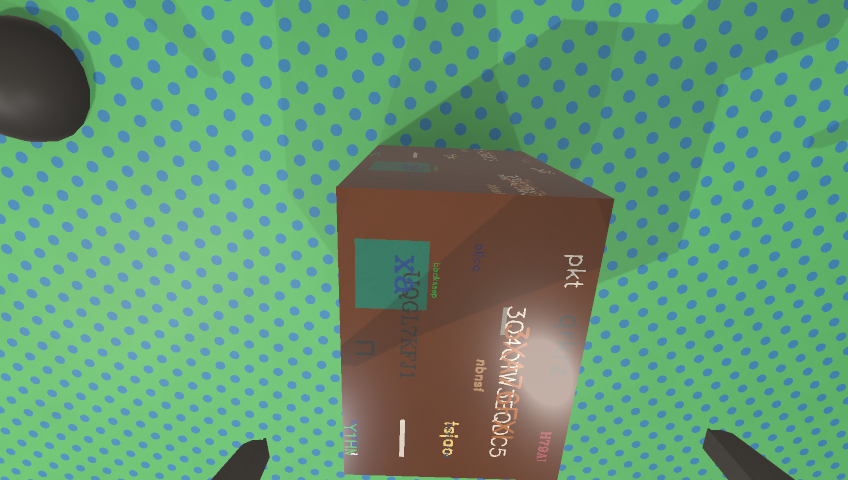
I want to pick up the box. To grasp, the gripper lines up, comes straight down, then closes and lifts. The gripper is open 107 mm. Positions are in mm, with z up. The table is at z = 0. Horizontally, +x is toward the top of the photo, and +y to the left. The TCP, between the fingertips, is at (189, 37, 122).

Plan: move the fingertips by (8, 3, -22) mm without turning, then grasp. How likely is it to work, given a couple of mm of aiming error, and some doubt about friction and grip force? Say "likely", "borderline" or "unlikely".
borderline
